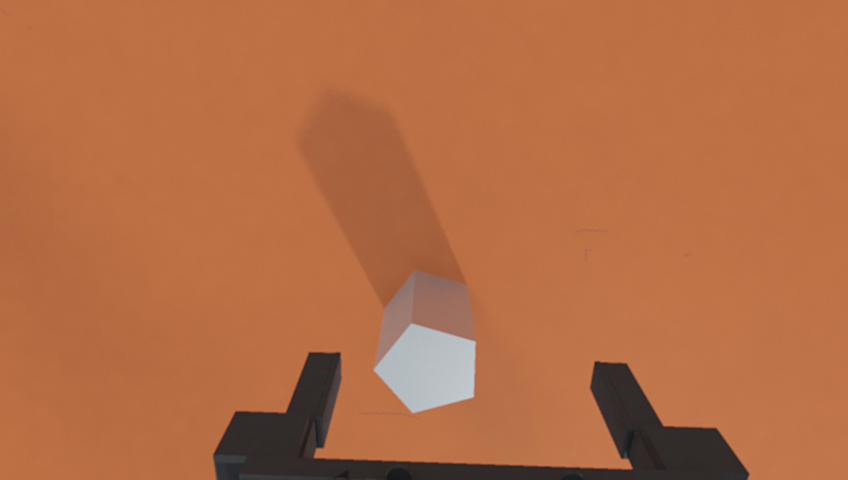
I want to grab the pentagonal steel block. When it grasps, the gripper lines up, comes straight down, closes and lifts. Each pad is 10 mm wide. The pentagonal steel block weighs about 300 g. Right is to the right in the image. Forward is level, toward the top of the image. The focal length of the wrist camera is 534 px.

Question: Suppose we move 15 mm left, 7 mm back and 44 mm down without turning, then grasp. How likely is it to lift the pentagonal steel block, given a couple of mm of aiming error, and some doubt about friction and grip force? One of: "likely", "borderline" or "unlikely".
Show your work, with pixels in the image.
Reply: Open fingertips: (322, 313) and (517, 320)
Their height above the table: 24 mm
Way in: clear.
The fingers overlap it by 19 mm from their tips.
Width at the pads: 30 mm
Once gripped, the pads press on it about 20° from head-on.
Weight: about 300 g
Center of mass: (429, 336), 10 mm horizontally from the middle of where it's gripped
The pads can hold that.
Answer: likely

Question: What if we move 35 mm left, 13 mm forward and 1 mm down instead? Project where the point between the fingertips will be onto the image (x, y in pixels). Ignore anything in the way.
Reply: (343, 328)

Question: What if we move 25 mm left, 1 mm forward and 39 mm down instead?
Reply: (391, 302)

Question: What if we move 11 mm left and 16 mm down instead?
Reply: (429, 339)

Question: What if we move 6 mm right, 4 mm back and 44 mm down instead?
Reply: (473, 308)

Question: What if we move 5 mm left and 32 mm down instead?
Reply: (445, 315)

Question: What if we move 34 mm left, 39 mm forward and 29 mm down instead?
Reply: (356, 210)

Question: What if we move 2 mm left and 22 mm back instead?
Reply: (457, 429)
